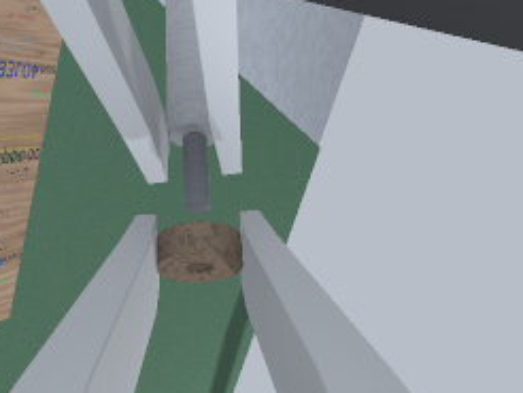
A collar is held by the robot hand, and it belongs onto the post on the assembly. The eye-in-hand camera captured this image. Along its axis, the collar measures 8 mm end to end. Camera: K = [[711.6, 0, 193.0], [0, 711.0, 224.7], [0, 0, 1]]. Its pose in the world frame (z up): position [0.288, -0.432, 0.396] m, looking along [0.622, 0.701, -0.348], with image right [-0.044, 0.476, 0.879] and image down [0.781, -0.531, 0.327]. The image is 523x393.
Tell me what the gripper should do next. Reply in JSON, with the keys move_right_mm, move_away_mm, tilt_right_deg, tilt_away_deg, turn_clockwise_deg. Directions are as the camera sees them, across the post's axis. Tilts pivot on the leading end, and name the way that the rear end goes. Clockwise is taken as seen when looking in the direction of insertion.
{"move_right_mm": 0.0, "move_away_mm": 0.0, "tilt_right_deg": 0, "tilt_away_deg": 0, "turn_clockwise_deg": 0}

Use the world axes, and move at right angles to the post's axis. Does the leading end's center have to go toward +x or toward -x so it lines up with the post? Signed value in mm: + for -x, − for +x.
0

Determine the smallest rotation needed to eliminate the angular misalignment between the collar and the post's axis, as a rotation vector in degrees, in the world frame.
[0, 0, 0]

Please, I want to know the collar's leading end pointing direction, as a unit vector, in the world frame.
[-0.46, 0.76, -0.47]

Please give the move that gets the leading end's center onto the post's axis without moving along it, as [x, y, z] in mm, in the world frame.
[0.0, 0.0, 0.0]
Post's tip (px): [197, 210]
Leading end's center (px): [198, 238]
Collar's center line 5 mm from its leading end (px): [199, 258]
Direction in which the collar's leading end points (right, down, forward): [-0.03, -0.91, 0.41]
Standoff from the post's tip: 8 mm
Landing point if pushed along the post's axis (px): [197, 210]
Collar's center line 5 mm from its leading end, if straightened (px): [199, 258]
